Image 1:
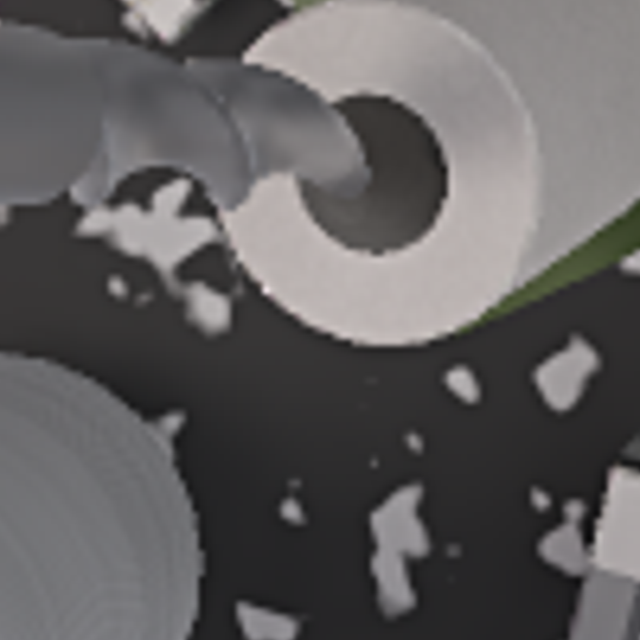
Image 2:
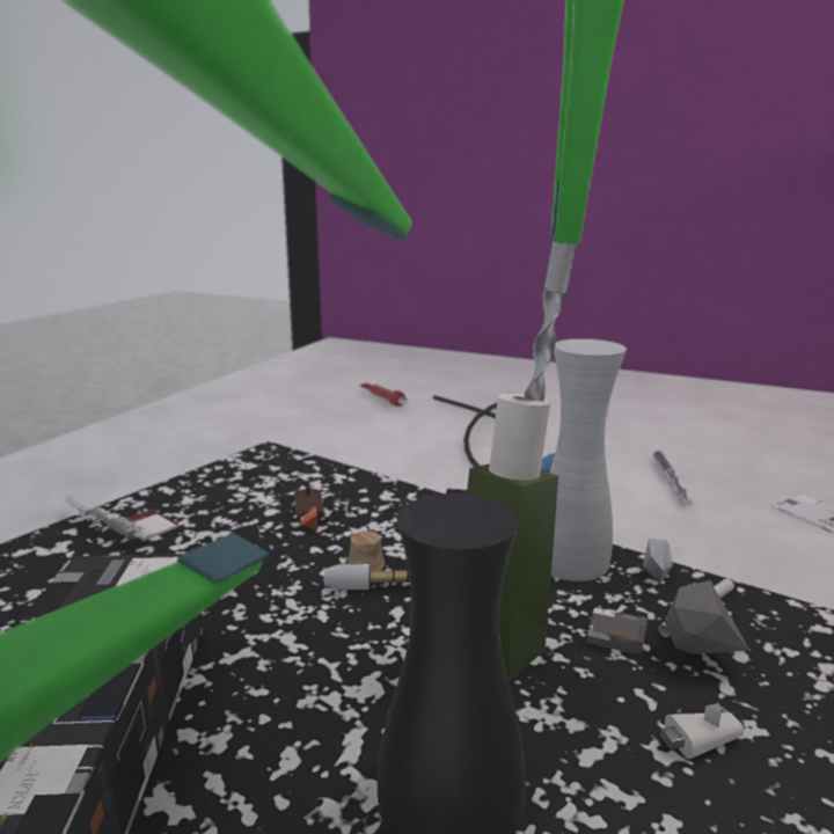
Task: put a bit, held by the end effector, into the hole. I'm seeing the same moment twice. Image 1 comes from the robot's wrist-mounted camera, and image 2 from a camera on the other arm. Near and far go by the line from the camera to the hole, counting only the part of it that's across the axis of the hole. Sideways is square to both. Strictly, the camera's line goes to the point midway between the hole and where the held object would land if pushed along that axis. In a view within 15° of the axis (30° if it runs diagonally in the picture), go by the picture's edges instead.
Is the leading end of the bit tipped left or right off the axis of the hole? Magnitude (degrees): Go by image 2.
3° left
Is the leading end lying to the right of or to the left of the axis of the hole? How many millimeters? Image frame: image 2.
3.8 mm right
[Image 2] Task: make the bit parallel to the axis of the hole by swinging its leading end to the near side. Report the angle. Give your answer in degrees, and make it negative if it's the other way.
13
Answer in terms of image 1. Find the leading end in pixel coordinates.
(314, 144)
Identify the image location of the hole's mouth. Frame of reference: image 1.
(370, 174)
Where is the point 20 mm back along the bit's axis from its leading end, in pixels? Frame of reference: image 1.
(203, 134)
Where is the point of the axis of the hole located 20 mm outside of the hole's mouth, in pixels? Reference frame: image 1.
(240, 246)
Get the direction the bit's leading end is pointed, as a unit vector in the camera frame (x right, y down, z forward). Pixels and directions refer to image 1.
[0.30, 0.01, 0.96]
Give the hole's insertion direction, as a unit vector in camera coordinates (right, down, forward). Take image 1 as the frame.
[0.37, -0.21, 0.91]
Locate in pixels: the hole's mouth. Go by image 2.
(524, 398)
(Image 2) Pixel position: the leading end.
(533, 398)
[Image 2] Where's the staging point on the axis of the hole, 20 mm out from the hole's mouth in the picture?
(531, 350)
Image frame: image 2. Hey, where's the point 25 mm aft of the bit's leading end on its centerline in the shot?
(545, 341)
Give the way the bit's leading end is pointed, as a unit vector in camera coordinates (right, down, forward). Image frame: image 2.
[-0.10, 0.89, 0.45]
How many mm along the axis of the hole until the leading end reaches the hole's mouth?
0.6 mm
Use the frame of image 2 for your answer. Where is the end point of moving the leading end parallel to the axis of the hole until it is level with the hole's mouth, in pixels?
(533, 400)
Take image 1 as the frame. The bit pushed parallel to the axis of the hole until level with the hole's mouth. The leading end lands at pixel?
(318, 142)
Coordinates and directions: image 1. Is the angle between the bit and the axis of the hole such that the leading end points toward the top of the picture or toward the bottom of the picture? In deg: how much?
9° down
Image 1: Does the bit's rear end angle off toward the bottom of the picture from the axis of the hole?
no
